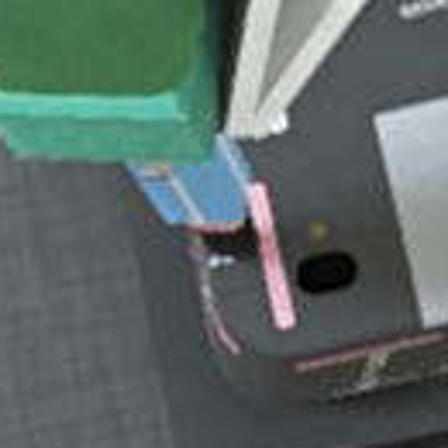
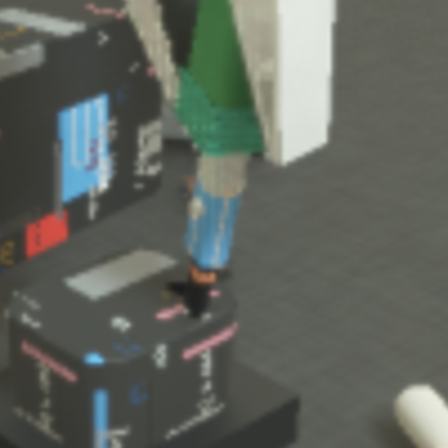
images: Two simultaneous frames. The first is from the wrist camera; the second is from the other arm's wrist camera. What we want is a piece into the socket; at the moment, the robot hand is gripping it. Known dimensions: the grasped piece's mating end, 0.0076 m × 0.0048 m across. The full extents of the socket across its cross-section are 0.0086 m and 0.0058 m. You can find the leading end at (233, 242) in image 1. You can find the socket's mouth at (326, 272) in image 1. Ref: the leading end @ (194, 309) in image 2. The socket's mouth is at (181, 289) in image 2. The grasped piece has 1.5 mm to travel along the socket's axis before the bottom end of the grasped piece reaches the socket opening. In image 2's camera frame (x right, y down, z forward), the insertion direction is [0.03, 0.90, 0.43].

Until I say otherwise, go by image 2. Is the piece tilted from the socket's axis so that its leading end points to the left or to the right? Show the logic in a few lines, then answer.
Leading end at (194, 309)
50 mm back along its center line: (228, 131)
If it were straight, that would be at (199, 113)
The difference has a component of 29.3 px to the right
At about 4.62 px/mm, that's 29.3 / 4.62 = 6.3 mm
Its rear end leans asin(6.3 / 50) = 7° that way, so its leading end points to the left
So: left
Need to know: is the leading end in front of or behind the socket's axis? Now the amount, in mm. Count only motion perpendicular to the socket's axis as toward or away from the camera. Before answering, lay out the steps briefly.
Image 2: leading end at (194, 309), socket at (181, 289)
Image 1: leading end at (233, 242), socket at (326, 272)
Let g be the gap along the axis, d the offset away from image 2's camera, and s the offset to the right in image 2
s ≈ 3.3 mm
In image 2 it looks -4.8 mm out along the axis: 0.88 g + 0.48 d = -4.8
In image 1 it looks -12.8 mm across the axis (right is positive): 0.93 d - 0.36 s = -12.8
Solving: g = 1.4 mm, d = -12.5 mm
So: in front, 12.5 mm
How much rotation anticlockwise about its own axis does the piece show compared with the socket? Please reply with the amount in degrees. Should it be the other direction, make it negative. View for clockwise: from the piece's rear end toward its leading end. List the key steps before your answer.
Across its leading end, its midline runs from (185, 310) to (203, 307)
Matched to the socket, that would run from (187, 312) to (201, 305)
So it's rolled about 22° clockwise
So: -22
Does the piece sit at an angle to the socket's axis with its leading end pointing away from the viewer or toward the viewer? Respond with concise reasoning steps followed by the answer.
If it were straight, the piece would be seen about 60° from end-on
It's seen about 51° from end-on
Its rear end leans 60 - 51 = 9° toward the viewer, so its leading end points away from the viewer
So: away
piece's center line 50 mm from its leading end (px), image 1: (129, 64)
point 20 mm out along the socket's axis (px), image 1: (339, 213)
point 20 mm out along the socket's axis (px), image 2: (182, 216)
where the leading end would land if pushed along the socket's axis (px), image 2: (194, 314)
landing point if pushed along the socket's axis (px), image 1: (233, 246)
